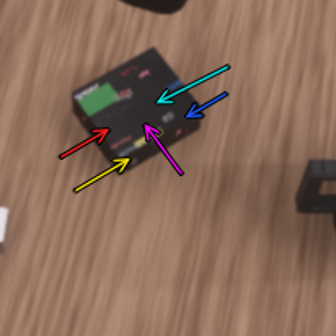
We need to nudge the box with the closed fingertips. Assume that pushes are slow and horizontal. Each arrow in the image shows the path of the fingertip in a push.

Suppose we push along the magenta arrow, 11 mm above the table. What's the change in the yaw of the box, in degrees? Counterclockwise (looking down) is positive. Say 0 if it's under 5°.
0
